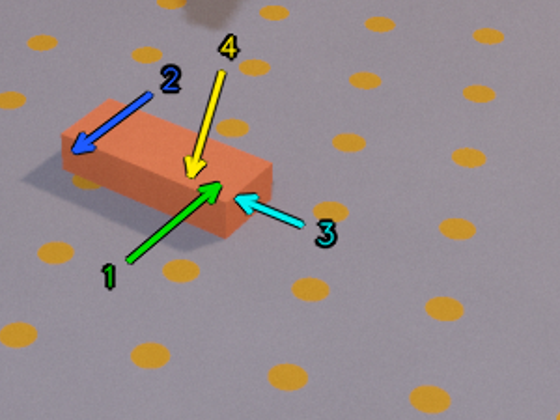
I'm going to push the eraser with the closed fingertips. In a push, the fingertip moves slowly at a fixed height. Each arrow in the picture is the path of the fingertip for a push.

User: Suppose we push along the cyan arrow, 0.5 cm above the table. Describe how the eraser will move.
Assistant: It slides along with almost no turn.

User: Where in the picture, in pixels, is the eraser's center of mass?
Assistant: (165, 166)

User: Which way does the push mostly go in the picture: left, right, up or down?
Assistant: left

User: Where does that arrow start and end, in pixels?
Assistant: From (300, 224) to (238, 198)
